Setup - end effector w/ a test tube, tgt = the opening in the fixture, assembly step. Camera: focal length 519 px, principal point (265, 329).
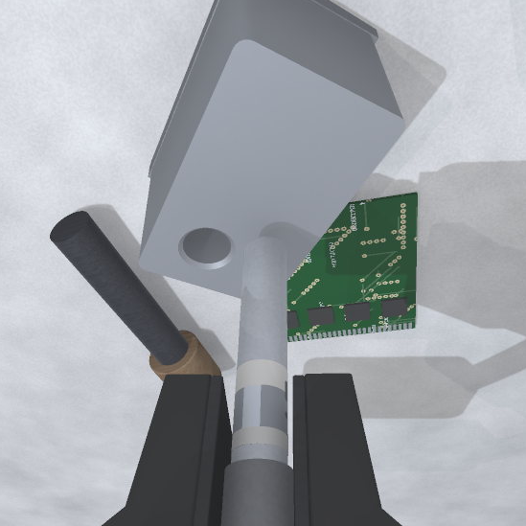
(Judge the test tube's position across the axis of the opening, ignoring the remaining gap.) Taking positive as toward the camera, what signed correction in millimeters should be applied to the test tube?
-5.6 mm

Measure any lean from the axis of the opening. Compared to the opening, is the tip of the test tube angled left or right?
Right.

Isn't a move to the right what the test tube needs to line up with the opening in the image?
No

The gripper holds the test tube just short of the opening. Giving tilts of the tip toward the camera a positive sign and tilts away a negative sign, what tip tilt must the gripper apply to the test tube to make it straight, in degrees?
-2°

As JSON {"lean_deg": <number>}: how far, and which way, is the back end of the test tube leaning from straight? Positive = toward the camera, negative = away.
{"lean_deg": -2}
